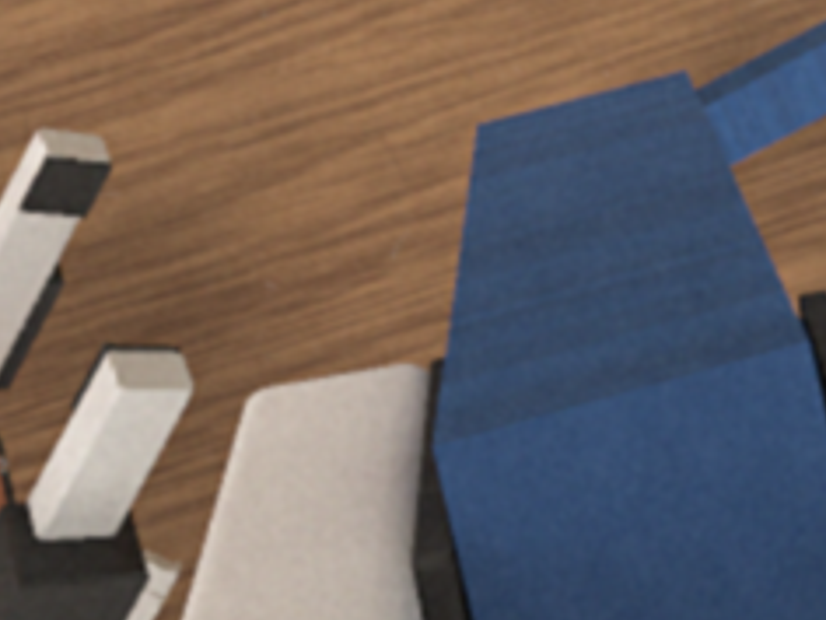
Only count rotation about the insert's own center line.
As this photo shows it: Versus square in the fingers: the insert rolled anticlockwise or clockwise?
anticlockwise

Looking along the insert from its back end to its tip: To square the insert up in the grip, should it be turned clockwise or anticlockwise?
clockwise
